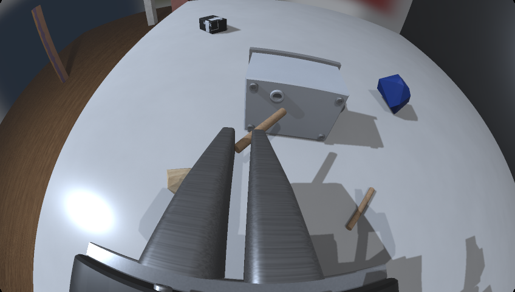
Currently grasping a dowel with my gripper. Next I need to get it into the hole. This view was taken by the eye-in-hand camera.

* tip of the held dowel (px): (283,111)
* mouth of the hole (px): (277,96)
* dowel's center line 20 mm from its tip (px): (261,129)
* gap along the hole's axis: 11.1 mm
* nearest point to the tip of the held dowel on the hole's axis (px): (276,109)
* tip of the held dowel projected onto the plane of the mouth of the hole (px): (283,99)
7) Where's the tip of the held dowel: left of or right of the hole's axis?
right
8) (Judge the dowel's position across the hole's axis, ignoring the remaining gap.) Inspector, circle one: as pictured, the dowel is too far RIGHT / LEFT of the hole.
Right
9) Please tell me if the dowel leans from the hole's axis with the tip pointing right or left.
right
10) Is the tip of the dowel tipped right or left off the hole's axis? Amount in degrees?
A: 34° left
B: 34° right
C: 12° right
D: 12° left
B
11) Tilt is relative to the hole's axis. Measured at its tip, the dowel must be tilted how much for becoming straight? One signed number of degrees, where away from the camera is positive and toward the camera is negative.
-9°
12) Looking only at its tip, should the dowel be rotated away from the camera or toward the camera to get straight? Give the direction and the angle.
Toward the camera, 9°
